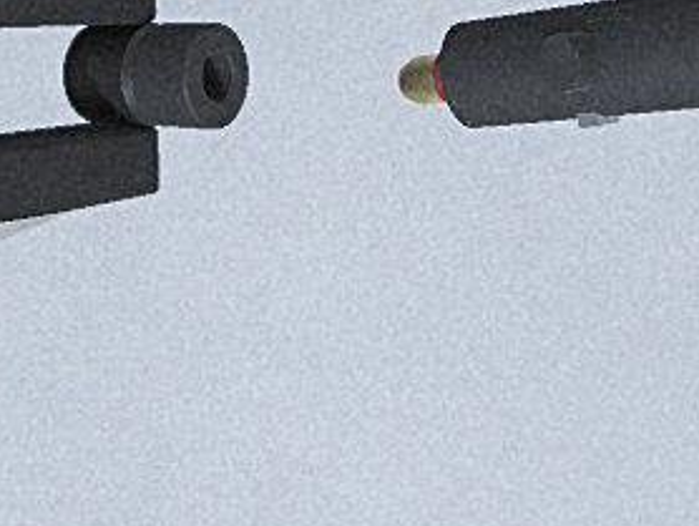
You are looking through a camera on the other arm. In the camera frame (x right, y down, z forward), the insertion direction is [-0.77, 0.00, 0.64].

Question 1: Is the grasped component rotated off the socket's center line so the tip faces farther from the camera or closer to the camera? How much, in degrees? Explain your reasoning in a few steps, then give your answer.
If it were straight, the grasped component would be seen about 61° from end-on
It's seen about 58° from end-on
Its back end leans 61 - 58 = 3° closer to the camera, so its tip points farther from the camera
Answer: 3 deg farther
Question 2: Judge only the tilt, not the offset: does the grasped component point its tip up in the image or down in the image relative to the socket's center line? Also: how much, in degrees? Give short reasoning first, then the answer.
Tip at (407, 82)
30 mm back along its center line: (649, 52)
If it were straight, that would be at (656, 89)
The difference has a component of 36.1 px up in the image
At about 9.37 px/mm, that's 36.1 / 9.37 = 3.9 mm
Its back end leans asin(3.9 / 30) = 7° that way, so its tip points down in the image
Answer: 7 deg down
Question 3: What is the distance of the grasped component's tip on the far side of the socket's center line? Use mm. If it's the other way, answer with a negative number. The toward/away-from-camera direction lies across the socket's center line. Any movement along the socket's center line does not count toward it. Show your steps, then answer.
Tip at (407, 82), socket at (219, 76)
Gap along the axis ≈ 25.6 mm
Pushed straight in, it lands at (240, 77)
Its miss has a component of 21.5 px farther from the camera
Scale that way ≈ 4.5 px/mm
Offset = 21.5 / 4.5 = 4.8 mm
Answer: 4.8
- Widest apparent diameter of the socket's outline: 50 px
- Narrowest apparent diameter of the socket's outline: 30 px
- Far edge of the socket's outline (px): (233, 76)
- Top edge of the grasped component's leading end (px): (406, 65)
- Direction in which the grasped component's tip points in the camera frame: [-0.73, 0.13, 0.67]
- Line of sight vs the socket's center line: 52 deg
